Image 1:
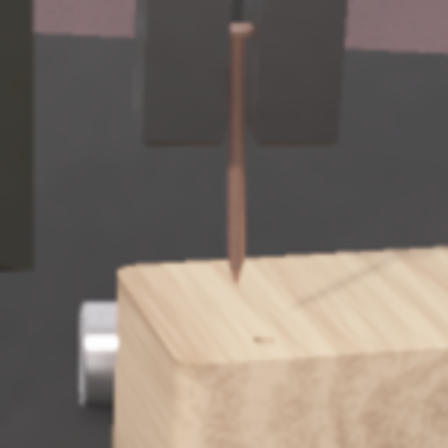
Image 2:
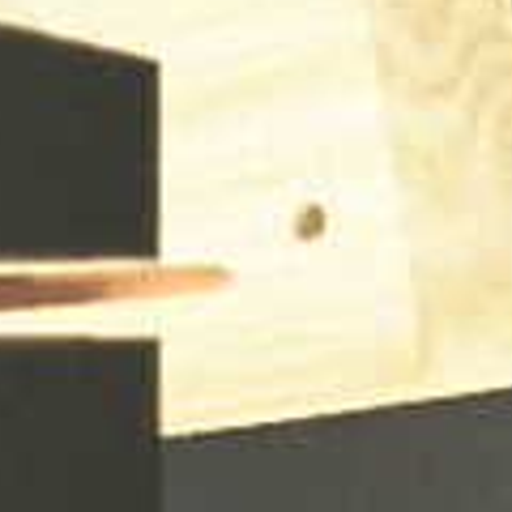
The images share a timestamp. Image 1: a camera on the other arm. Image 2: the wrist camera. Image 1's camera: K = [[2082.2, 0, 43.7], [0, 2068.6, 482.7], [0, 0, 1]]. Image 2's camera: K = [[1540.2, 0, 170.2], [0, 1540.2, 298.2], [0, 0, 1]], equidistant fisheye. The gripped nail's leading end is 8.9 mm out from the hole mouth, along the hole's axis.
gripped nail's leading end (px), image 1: [235, 285]
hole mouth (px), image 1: [263, 340]
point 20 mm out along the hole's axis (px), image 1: [270, 223]
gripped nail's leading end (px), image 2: [236, 276]
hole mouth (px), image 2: [308, 221]
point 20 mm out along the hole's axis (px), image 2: [183, 209]
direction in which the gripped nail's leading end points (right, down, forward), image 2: [0.52, -0.05, 0.85]
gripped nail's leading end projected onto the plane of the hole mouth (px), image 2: [288, 277]
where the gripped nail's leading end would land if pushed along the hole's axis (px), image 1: [233, 336]
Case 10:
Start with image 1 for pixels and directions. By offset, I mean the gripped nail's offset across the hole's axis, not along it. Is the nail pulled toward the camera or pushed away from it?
pushed
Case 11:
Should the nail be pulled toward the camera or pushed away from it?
pulled
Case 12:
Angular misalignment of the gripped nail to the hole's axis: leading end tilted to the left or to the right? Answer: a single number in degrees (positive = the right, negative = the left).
3
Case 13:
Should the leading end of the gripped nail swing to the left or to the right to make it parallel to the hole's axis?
left
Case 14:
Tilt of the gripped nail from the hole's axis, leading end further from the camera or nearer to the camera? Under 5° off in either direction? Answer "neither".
neither
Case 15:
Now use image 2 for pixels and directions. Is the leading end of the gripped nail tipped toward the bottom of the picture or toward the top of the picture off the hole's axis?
up
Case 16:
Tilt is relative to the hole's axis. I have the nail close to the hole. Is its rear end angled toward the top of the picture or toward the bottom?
Bottom
